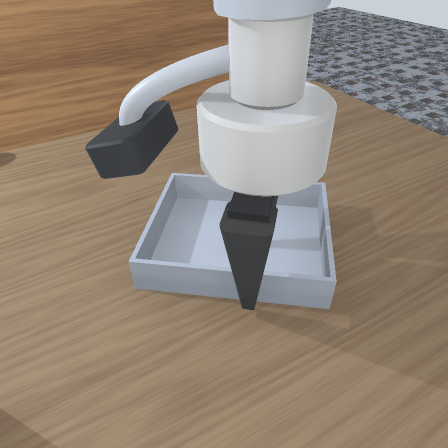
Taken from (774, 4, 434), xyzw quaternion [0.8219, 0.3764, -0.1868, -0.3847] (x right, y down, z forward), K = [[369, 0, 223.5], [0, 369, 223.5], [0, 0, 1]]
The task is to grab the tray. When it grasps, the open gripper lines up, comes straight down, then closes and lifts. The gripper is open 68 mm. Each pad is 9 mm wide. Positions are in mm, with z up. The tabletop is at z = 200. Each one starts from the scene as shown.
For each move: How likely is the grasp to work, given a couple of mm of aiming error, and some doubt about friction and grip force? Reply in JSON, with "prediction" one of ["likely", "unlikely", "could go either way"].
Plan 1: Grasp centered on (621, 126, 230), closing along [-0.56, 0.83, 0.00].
{"prediction": "could go either way"}
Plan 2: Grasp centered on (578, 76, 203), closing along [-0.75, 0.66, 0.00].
{"prediction": "unlikely"}
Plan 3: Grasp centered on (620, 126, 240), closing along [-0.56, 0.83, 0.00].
{"prediction": "unlikely"}
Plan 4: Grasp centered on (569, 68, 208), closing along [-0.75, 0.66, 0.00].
{"prediction": "unlikely"}
